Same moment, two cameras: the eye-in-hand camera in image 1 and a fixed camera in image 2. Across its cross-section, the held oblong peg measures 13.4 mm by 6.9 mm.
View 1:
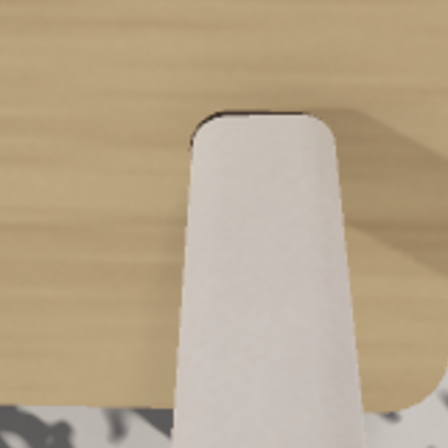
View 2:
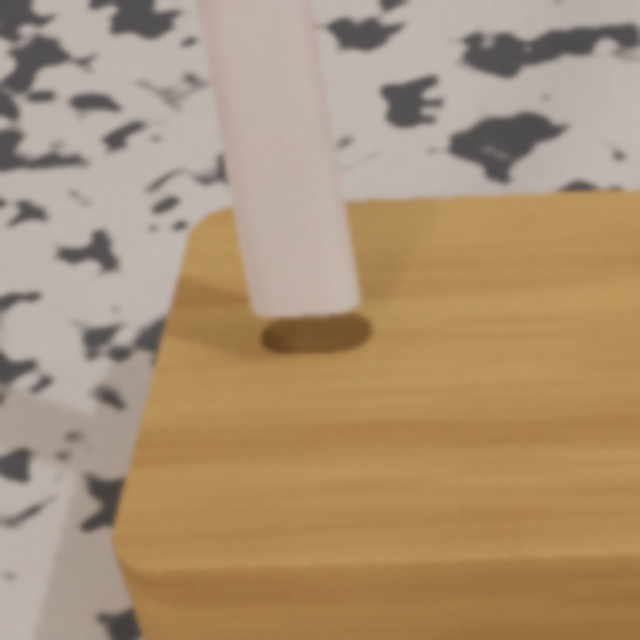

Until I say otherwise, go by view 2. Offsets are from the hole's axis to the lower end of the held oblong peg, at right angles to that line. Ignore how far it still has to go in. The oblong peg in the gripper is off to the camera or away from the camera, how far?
To the camera, 1 mm.
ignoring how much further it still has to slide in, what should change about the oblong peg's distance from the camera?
make it farther
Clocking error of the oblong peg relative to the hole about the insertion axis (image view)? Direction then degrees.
CCW 3 deg
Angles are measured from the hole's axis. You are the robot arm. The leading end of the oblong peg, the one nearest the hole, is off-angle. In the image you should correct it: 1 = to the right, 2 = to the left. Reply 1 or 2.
1
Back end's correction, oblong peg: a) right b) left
b
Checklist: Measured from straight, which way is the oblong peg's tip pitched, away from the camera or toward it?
The tip is pitched 15° toward the camera.
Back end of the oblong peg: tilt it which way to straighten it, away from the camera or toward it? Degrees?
Toward the camera, 15°
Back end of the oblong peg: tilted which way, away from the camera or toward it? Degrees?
Away from the camera, 15°
